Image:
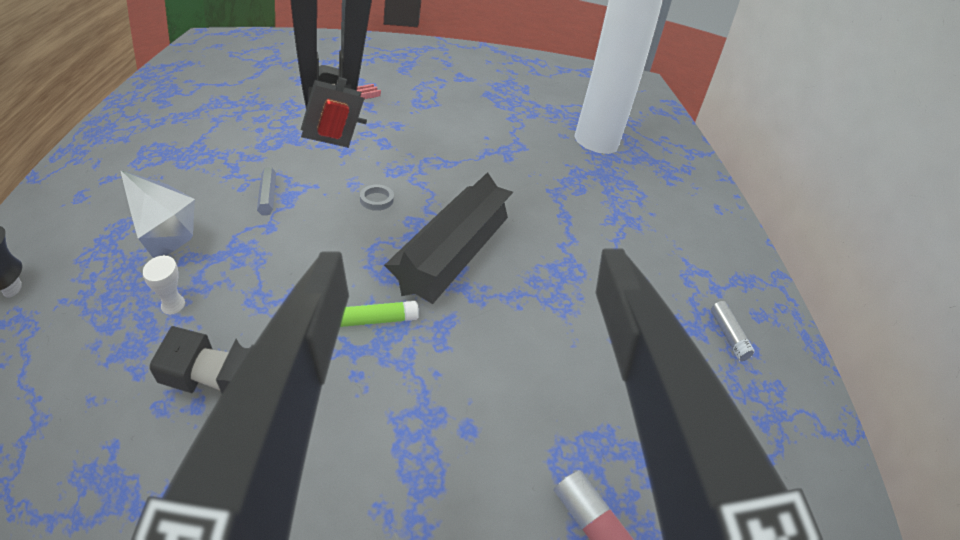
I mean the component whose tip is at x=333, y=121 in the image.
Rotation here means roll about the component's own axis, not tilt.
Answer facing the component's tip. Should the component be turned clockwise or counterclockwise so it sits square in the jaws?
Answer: Counterclockwise

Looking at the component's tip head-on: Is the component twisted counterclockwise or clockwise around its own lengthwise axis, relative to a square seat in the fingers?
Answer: Clockwise

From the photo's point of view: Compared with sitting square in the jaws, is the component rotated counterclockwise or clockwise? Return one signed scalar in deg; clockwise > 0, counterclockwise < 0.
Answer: 18
